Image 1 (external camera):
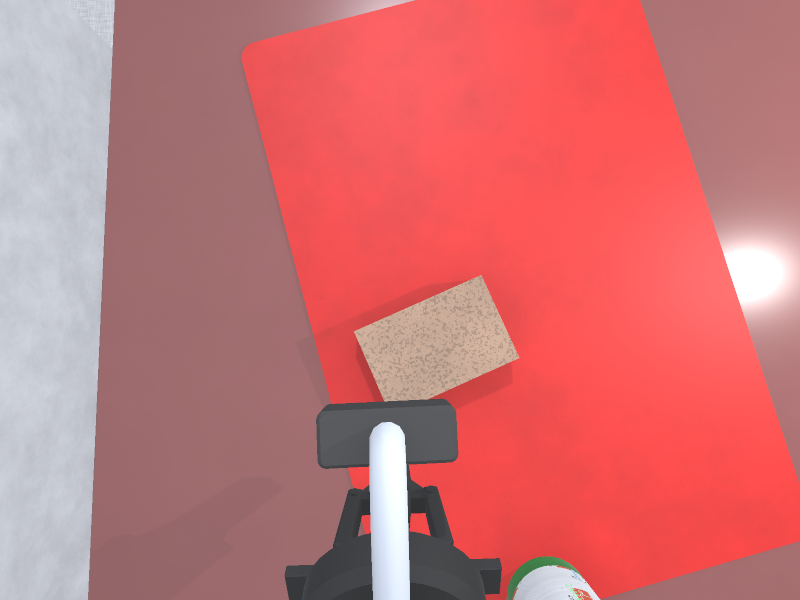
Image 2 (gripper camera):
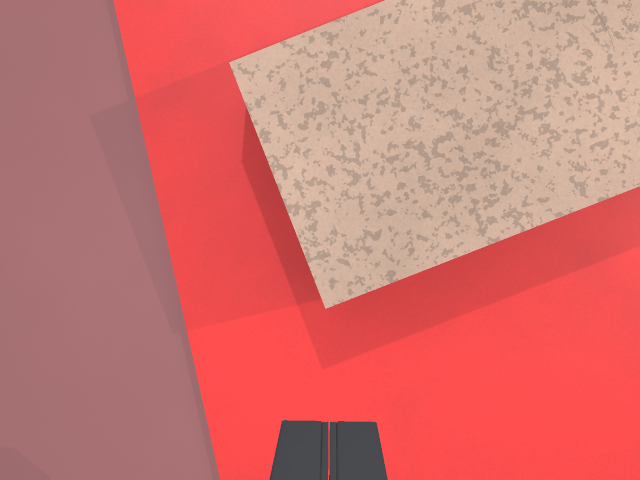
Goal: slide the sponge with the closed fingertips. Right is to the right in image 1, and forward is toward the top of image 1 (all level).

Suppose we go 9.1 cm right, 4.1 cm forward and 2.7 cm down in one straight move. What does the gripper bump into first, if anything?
Nothing
